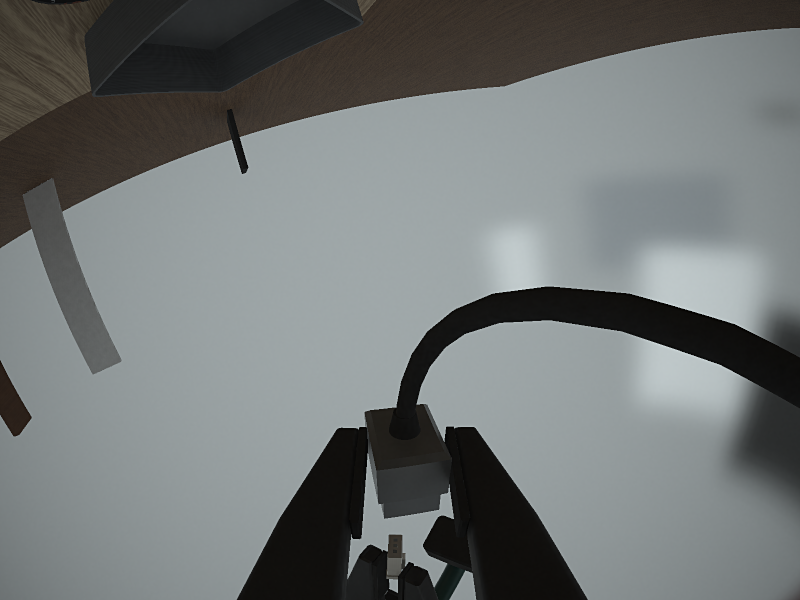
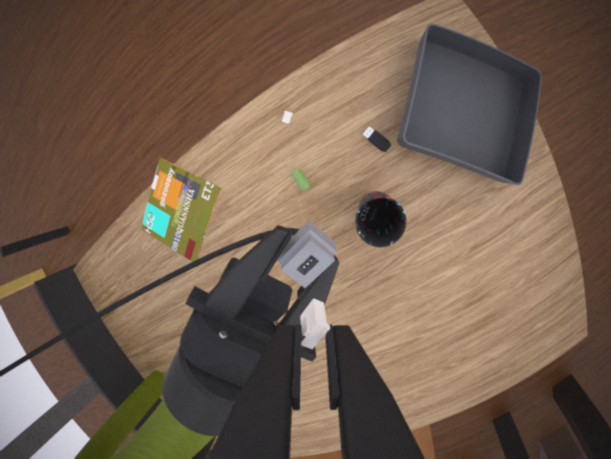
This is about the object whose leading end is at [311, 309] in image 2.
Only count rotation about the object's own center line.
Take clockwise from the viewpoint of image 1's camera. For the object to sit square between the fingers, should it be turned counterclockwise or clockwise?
clockwise

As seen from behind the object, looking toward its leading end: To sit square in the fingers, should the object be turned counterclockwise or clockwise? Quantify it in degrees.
counterclockwise, 30°
